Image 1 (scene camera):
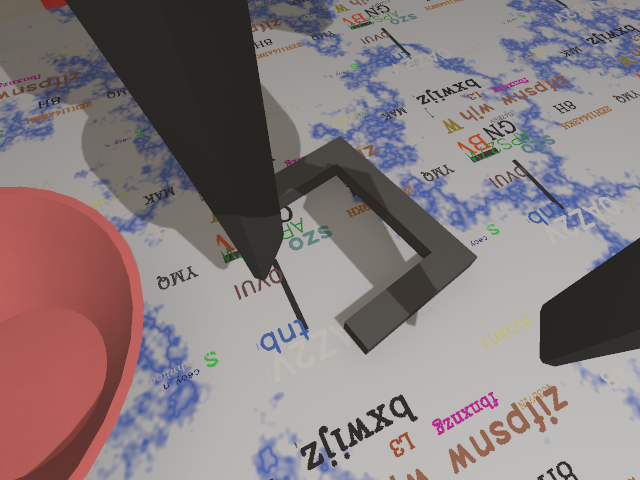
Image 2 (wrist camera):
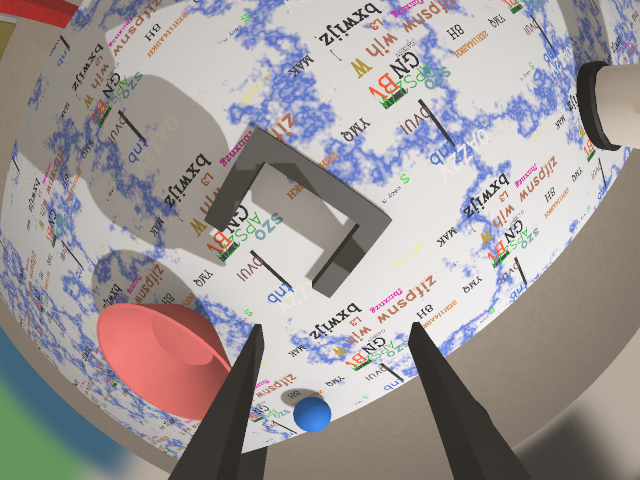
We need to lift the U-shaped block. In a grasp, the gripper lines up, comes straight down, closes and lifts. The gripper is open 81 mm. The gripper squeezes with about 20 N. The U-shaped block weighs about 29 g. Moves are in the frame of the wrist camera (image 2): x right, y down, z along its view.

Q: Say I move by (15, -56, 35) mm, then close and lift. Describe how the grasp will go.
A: It's held firmly, and lifts cleanly.
